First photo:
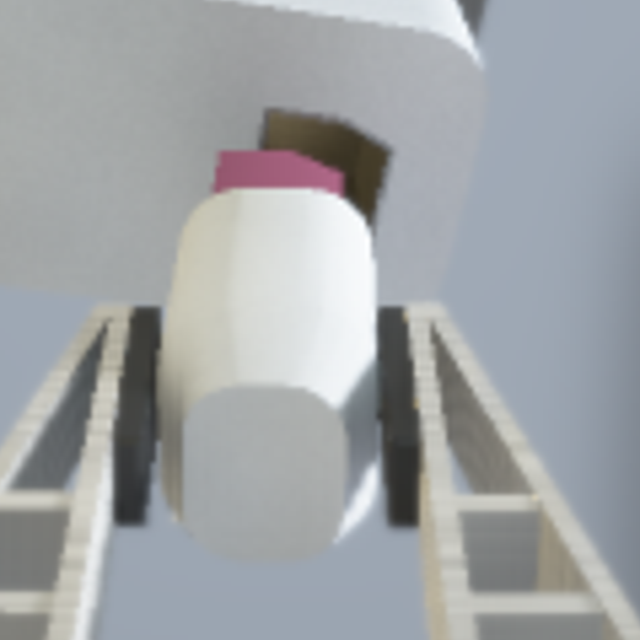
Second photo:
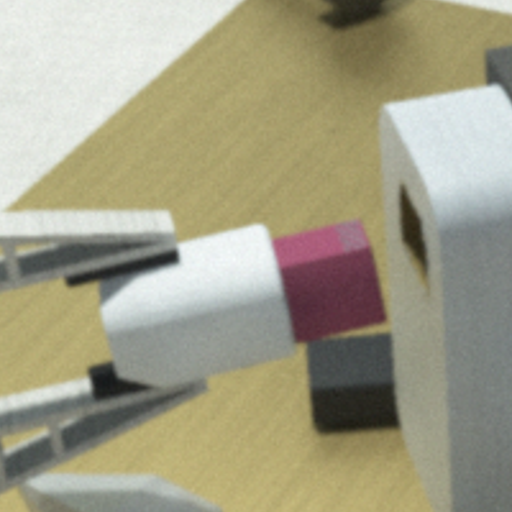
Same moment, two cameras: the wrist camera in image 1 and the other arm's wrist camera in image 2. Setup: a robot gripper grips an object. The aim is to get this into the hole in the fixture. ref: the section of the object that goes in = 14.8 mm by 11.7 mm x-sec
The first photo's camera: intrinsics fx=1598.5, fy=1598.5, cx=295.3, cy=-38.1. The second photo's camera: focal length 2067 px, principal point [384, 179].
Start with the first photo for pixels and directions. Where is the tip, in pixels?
[280, 221]
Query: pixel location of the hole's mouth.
[317, 190]
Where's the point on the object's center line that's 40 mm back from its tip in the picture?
[264, 473]
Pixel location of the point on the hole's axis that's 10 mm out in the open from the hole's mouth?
[325, 242]
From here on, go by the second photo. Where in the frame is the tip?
[372, 266]
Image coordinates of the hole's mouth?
[413, 235]
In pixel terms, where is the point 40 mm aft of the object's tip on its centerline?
[109, 329]
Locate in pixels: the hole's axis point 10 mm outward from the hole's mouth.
[348, 247]
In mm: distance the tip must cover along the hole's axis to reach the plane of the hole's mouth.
6.6 mm
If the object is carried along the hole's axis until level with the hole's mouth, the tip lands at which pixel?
[415, 258]
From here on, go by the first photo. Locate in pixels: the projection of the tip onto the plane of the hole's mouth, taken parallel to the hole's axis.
[276, 187]
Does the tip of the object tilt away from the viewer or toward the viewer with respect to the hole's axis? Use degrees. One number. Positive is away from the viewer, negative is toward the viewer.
+4.4
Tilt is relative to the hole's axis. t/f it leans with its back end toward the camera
true
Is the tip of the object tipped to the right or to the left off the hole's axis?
Right
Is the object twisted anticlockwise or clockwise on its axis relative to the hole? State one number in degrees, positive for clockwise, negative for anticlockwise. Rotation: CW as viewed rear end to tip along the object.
-10.6
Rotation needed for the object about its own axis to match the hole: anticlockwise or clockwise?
Clockwise
